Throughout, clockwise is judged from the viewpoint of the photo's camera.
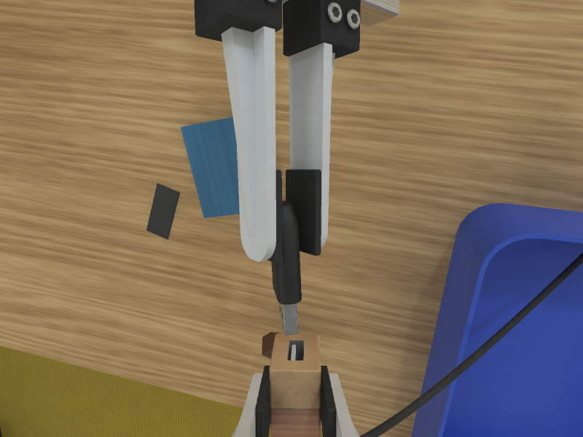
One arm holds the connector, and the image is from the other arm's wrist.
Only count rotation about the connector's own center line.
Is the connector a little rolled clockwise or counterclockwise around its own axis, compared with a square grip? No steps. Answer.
Clockwise
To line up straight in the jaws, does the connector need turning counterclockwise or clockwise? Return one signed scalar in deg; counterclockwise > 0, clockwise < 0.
27
